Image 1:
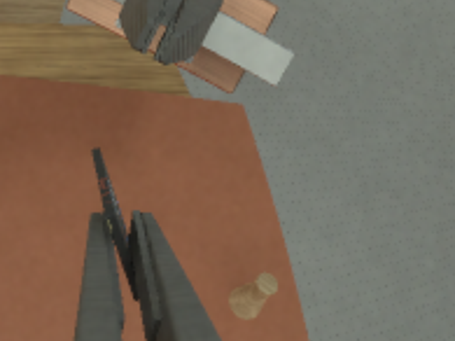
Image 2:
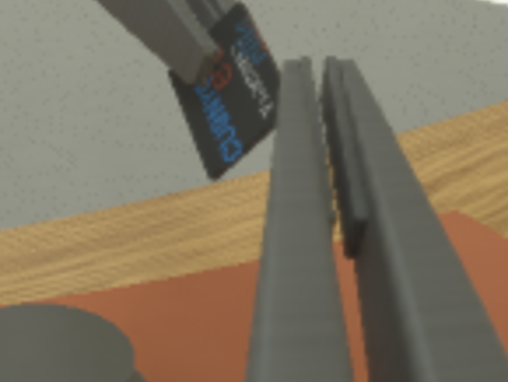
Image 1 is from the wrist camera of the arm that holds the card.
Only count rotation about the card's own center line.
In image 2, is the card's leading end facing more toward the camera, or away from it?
toward
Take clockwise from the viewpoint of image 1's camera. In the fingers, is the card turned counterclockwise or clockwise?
counterclockwise
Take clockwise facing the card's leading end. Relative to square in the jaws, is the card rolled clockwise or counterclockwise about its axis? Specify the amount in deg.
20.0 degrees clockwise
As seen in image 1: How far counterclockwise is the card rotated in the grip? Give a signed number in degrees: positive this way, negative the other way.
20.0
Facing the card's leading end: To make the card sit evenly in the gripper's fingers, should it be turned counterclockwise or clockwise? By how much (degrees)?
20.0 degrees counterclockwise
